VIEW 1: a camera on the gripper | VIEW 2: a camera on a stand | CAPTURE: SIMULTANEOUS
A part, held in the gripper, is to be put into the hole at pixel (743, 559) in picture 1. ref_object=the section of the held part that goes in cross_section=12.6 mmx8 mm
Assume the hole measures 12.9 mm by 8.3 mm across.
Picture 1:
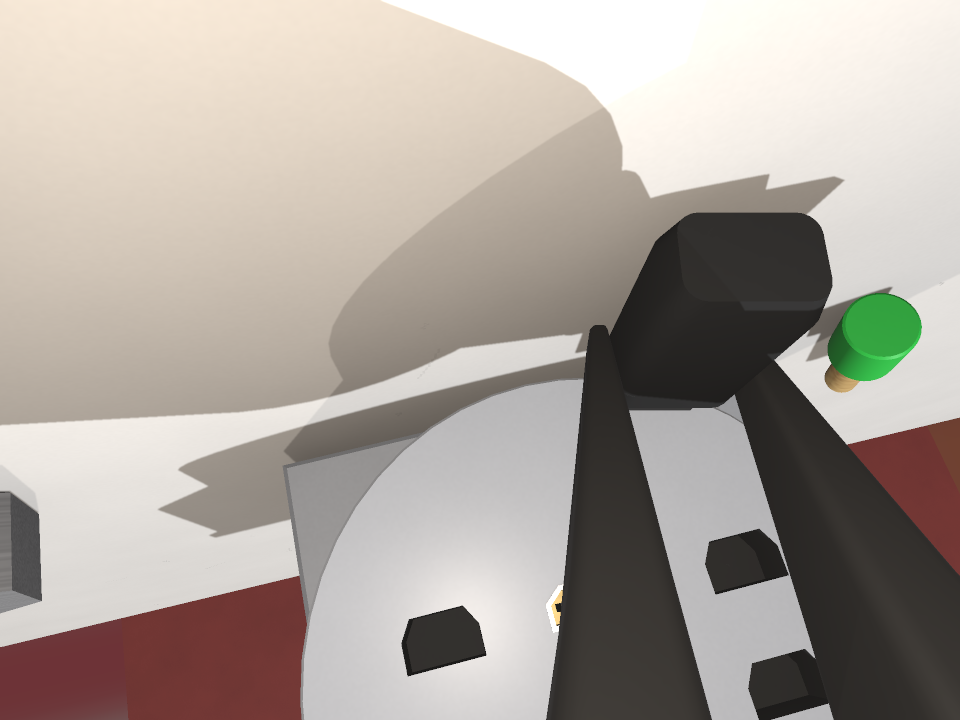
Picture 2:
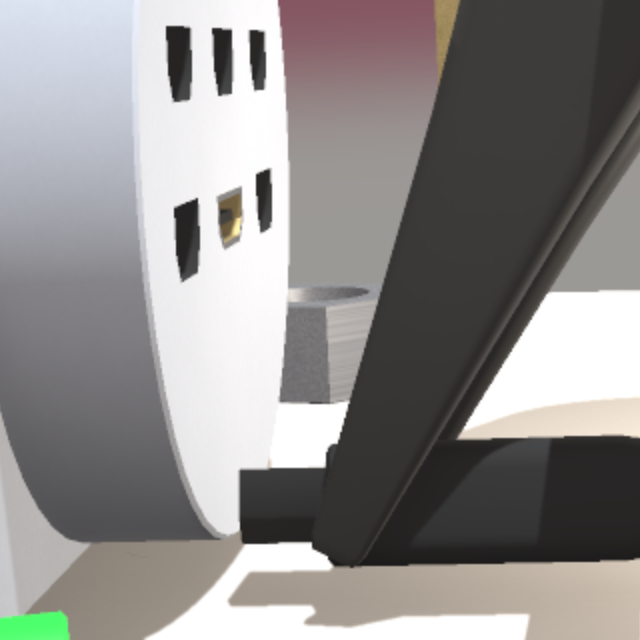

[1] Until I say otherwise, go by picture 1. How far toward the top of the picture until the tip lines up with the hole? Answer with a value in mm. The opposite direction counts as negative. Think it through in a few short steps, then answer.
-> Tip at (650, 389), hole at (743, 559)
Gap along the axis ≈ 4.1 mm
Pushed straight in, it lands at (645, 396)
Its miss has a component of 164.3 px toward the top of the picture
Scale that way ≈ 5.76 px/mm
Offset = 164.3 / 5.76 = 28.5 mm
Answer: -28.5
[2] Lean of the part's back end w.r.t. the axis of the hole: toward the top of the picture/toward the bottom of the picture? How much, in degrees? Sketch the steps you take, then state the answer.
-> Tip at (650, 389)
30 mm back along its center line: (703, 320)
If it were straight, that would be at (703, 320)
The difference has a component of 0.0 px toward the bottom of the picture
At about 6.83 px/mm, that's 0.0 / 6.83 = 0.0 mm
Its back end leans asin(0.0 / 30) = 0° that way
Answer: 0 degrees
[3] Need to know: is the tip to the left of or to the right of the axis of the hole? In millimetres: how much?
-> left, 13.8 mm
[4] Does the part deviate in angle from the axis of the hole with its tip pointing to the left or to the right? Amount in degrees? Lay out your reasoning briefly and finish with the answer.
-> Tip at (650, 389)
30 mm back along its center line: (703, 320)
If it were straight, that would be at (703, 320)
The difference has a component of 0.0 px to the right
At about 7.38 px/mm, that's 0.0 / 7.38 = 0.0 mm
Its back end leans asin(0.0 / 30) = 0° that way
Answer: 0 degrees
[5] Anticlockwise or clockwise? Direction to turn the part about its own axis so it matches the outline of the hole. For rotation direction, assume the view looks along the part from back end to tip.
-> anticlockwise
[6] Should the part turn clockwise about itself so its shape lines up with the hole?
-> no
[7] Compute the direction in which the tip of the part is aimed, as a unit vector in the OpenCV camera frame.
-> [0.00, 0.35, 0.94]
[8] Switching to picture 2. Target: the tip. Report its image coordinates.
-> (248, 506)
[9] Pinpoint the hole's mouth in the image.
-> (188, 240)
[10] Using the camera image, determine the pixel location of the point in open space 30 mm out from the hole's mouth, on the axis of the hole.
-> (460, 229)
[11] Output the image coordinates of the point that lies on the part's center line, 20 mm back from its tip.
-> (424, 502)
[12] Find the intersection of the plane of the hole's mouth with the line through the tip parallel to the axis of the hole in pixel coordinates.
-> (212, 507)
